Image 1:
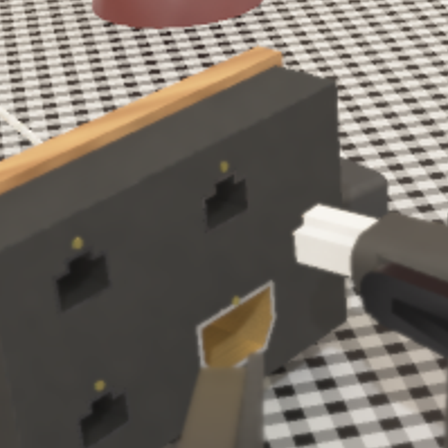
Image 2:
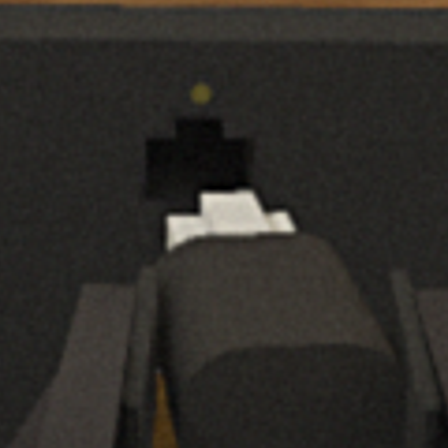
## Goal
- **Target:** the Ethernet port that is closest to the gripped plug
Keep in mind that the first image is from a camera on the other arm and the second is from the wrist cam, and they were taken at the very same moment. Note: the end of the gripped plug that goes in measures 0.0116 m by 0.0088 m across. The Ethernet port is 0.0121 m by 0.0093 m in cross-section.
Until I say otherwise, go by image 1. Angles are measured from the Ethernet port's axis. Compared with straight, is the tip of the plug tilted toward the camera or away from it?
The tip is tilted 2.2° toward the camera.
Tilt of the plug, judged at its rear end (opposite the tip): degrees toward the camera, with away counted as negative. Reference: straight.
-2.2°
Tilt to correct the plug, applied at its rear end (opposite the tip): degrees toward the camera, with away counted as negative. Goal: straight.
2.2°
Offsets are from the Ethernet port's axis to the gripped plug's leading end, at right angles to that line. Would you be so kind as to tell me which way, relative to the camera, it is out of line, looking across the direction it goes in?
Away from the camera
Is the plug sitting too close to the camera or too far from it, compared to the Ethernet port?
Too far
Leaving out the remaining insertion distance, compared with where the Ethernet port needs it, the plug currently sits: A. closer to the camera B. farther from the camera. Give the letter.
B
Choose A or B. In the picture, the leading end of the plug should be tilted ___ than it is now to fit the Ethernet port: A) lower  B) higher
B
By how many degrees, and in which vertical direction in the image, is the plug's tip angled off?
3.4° down
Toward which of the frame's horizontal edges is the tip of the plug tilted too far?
Toward the bottom edge
